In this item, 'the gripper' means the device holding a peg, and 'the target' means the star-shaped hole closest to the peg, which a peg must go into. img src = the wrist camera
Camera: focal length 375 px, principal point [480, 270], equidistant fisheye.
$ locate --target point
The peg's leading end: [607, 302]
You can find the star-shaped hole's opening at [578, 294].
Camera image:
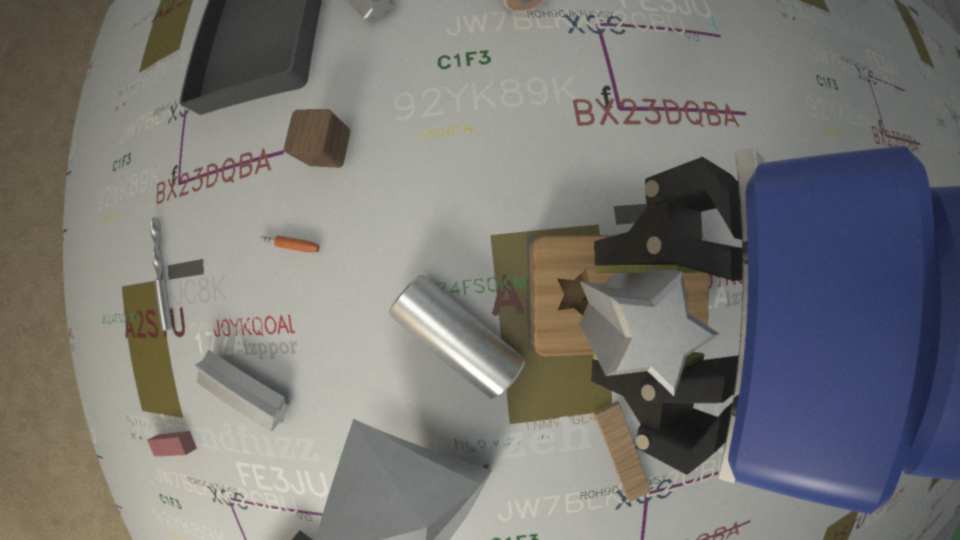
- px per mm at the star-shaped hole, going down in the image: 1.9
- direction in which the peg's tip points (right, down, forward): [0.18, -0.01, 0.98]
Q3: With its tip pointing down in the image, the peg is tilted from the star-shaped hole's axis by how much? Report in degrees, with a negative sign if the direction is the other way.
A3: -1
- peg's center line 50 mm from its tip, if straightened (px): [661, 317]
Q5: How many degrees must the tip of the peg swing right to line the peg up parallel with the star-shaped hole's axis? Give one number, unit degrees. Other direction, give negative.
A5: -8
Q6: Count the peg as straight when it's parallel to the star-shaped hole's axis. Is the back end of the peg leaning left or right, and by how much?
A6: Left, 8°
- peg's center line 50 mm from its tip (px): [636, 320]
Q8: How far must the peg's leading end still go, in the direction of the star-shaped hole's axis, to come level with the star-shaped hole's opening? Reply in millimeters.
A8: Unclear from nearly end-on: probably 38 to 59 mm. A side view would settle it.
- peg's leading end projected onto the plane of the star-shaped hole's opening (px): [578, 294]
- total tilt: 8 degrees
